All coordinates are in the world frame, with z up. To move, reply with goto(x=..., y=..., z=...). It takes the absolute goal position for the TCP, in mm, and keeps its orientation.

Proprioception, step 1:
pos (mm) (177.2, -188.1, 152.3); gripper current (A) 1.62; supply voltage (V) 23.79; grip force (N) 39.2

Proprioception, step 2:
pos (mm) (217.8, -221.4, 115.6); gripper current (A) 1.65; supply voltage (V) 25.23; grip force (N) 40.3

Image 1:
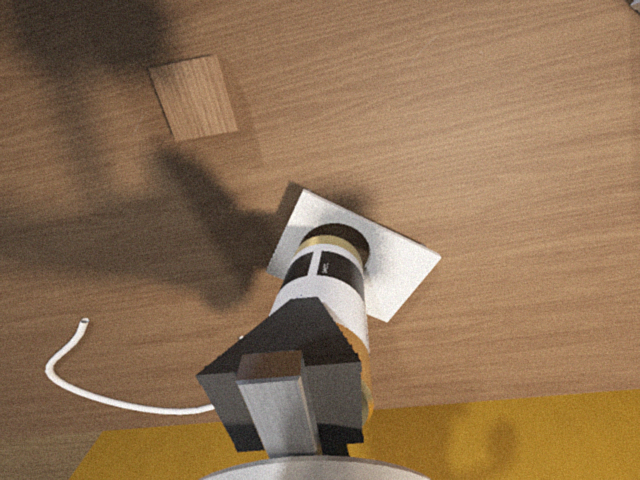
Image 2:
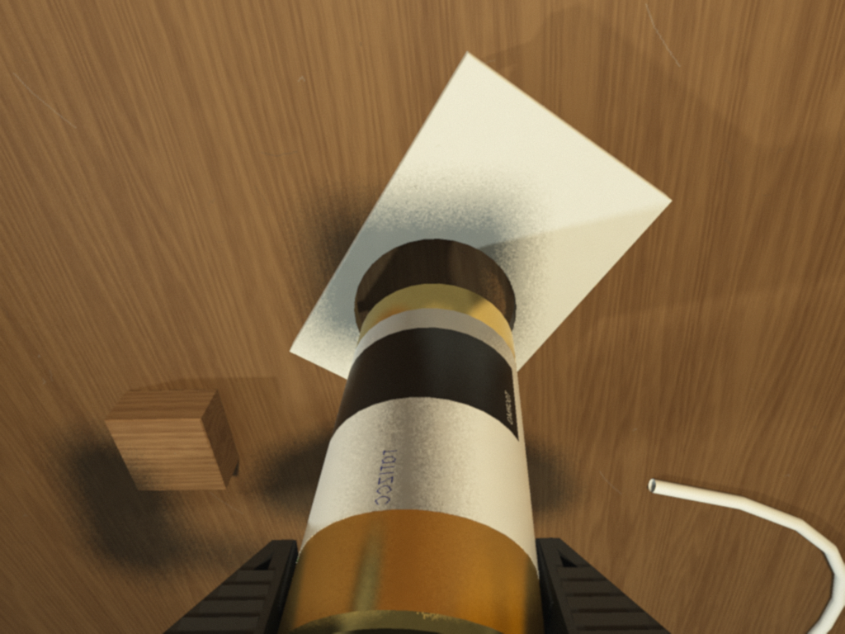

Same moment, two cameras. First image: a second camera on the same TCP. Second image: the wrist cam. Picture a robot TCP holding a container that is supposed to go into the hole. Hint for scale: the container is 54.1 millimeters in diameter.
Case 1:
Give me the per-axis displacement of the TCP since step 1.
(40.6, -33.3, -36.7)
